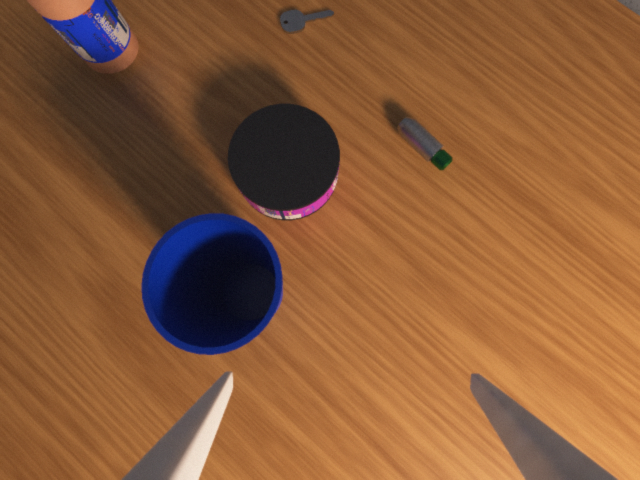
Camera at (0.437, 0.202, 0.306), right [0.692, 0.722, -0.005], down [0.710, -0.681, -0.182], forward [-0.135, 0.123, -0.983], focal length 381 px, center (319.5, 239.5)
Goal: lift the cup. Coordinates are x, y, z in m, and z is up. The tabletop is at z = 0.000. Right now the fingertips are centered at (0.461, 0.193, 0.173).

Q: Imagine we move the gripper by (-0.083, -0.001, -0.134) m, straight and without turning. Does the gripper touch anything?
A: Yes.
